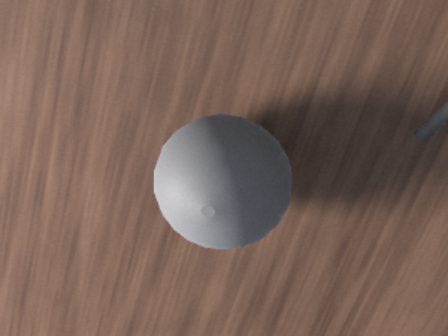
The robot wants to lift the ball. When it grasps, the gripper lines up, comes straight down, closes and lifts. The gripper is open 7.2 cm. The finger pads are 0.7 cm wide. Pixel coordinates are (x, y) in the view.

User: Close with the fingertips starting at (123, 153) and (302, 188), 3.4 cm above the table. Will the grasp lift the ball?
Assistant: Yes
